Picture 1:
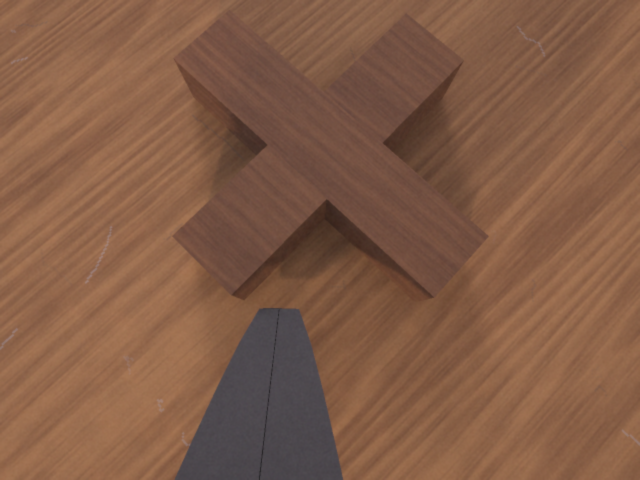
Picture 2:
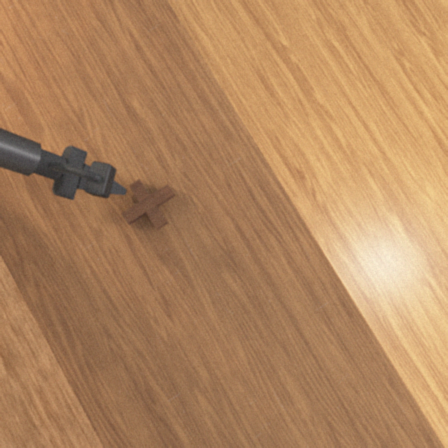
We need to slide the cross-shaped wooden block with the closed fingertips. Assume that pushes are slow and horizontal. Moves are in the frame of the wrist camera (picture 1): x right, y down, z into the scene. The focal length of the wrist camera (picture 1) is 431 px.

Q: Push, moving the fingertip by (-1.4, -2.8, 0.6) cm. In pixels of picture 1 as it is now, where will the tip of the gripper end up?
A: (236, 219)

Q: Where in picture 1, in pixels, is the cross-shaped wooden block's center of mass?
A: (324, 158)

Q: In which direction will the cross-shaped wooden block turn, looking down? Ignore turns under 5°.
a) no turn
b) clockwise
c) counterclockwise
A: b
